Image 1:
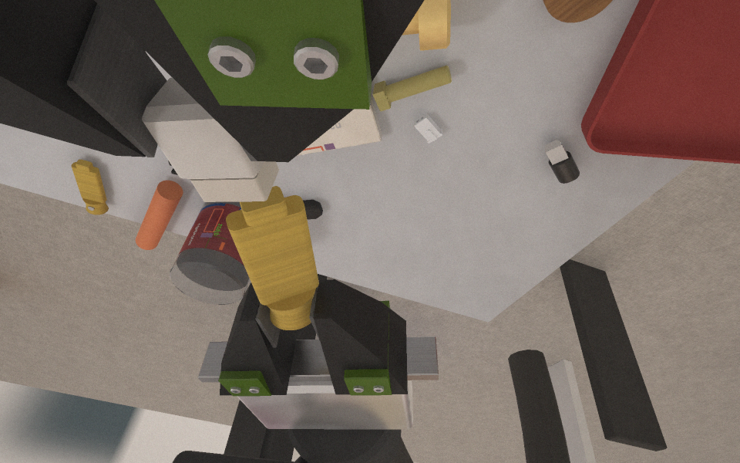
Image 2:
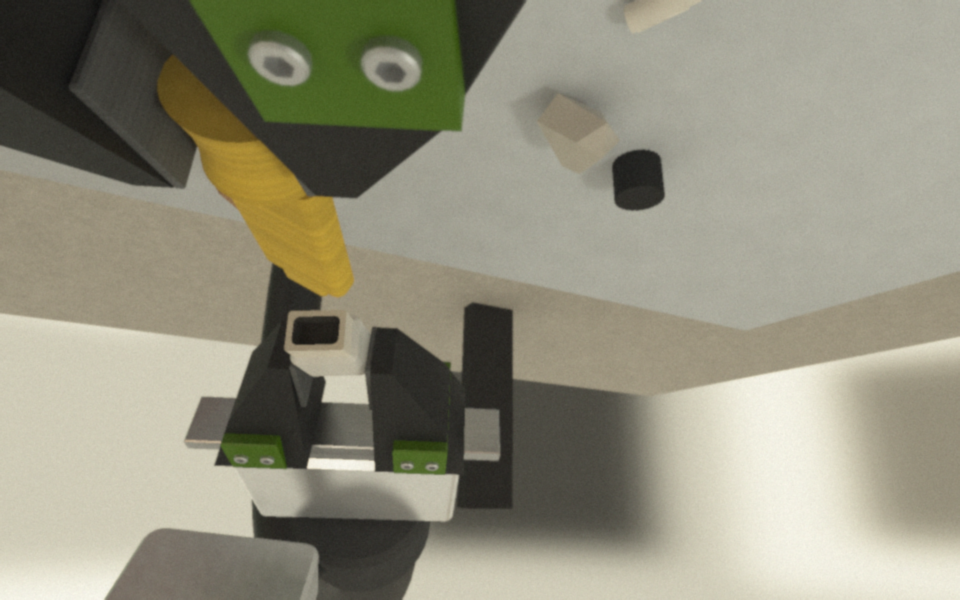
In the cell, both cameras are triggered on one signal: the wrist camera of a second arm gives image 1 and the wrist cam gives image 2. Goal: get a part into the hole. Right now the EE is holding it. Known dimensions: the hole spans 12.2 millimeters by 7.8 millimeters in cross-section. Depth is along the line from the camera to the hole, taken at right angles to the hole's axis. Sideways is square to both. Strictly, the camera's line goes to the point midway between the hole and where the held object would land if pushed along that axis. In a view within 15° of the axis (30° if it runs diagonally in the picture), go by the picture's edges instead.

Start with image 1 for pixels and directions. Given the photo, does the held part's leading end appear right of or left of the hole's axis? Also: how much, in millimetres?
right, 2.7 mm
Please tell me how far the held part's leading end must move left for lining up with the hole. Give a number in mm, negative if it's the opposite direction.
2.7
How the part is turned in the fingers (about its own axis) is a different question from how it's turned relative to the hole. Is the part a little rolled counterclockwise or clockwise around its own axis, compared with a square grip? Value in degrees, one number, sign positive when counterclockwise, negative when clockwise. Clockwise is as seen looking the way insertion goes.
-23.9
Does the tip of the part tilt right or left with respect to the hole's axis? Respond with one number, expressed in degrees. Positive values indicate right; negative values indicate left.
6.3
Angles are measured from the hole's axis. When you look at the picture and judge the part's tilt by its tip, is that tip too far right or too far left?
The tip is too far right.
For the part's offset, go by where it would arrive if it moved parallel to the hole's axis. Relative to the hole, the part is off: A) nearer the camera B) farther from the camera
B
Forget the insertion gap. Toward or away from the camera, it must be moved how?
Toward the camera
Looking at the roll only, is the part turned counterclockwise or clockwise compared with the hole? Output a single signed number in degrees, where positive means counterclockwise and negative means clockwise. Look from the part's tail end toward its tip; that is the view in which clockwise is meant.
-29.2
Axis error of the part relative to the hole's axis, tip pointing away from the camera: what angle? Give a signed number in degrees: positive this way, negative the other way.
-5.3
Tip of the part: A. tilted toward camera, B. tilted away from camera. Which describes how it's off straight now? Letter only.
A
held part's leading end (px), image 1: [261, 198]
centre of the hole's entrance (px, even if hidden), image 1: [242, 184]
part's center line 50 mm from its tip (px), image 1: [290, 293]
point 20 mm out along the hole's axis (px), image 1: [270, 239]
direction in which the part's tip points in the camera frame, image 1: [0.00, -0.63, -0.78]
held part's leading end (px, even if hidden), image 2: [314, 276]
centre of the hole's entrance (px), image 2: [315, 330]
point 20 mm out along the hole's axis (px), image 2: [287, 303]
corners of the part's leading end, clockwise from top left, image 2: [303, 254], [341, 276], [325, 298], [286, 276]
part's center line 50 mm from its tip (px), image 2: [256, 143]
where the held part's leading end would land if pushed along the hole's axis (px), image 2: [330, 297]
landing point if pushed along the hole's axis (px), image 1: [242, 158]
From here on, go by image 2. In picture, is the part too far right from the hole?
Yes
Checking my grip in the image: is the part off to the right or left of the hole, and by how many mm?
Right, 3.0 mm
